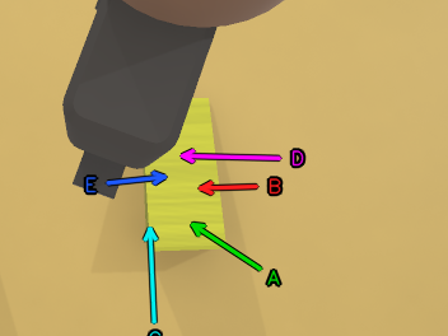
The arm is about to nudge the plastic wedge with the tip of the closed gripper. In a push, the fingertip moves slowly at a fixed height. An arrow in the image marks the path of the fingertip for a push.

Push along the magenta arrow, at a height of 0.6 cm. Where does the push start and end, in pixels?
From (279, 158) to (182, 155)

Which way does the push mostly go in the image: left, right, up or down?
left

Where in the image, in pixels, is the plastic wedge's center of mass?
(181, 191)

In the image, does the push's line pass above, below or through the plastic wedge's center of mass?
Above it

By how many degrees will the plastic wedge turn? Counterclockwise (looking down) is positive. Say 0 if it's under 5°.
32
